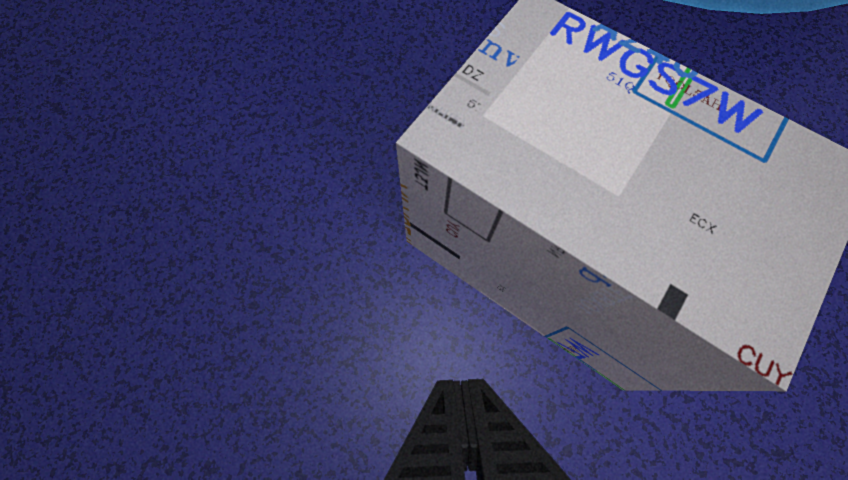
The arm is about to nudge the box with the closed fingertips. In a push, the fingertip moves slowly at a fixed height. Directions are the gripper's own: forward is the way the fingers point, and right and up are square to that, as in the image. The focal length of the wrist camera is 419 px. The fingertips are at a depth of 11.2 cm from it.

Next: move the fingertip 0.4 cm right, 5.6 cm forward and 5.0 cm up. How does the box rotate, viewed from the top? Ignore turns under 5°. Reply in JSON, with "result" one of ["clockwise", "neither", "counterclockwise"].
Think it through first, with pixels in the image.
The push goes from (460, 392) to (457, 146).
In the image, it goes mostly up.
The center of mass is at (581, 212). Projected to the push's height, it's at (566, 229).
The push's line passes left of the center of mass.
Pushing up, left of the center of mass, turns it clockwise.
Answer: {"result": "clockwise"}
